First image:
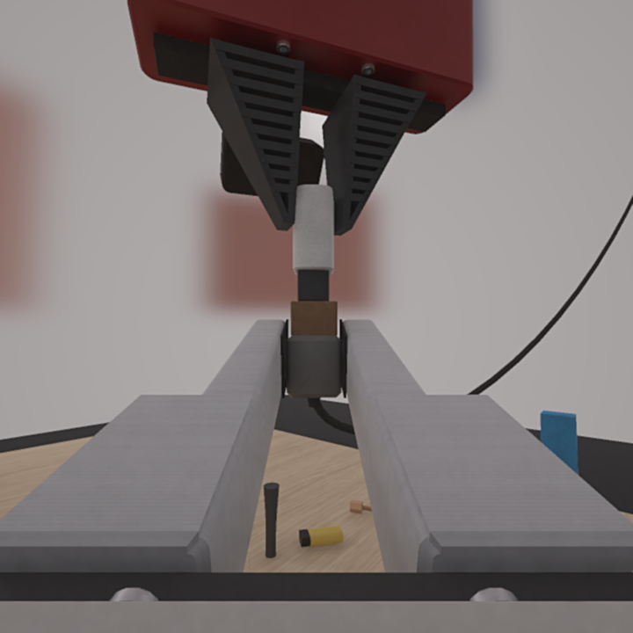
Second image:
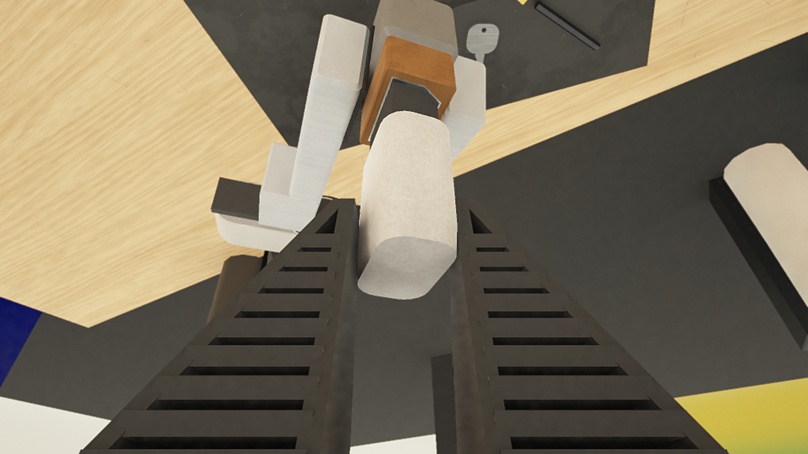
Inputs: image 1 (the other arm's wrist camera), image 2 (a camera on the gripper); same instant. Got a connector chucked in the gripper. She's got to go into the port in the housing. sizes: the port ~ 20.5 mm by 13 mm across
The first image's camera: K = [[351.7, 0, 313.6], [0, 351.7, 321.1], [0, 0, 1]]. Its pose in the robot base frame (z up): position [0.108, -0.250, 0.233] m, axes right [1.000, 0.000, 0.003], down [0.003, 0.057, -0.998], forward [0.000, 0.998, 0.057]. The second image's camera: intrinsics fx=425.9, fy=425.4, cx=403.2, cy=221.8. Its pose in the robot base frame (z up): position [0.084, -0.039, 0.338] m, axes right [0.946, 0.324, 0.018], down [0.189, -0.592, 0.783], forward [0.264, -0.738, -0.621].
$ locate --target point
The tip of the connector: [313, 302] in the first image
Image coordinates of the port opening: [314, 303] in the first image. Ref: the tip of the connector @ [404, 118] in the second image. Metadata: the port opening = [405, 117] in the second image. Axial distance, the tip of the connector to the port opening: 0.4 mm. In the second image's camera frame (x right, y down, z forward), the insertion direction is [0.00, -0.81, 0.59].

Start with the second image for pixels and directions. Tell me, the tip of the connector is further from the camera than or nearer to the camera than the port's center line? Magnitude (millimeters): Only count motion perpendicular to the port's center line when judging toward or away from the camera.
0.0 mm
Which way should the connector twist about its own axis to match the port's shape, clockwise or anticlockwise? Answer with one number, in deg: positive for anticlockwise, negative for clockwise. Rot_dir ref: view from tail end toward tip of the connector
0
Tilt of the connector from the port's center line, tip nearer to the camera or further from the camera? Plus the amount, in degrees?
0 deg
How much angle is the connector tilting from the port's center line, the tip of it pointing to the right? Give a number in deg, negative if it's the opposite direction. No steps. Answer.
0
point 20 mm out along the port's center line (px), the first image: [314, 255]
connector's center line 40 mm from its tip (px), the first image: [313, 206]
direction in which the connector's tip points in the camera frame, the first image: [0.00, 1.00, -0.01]
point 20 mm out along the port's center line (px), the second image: [405, 176]
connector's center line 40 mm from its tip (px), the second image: [404, 251]
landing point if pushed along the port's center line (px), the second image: [404, 117]
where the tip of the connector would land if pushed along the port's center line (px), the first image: [313, 303]
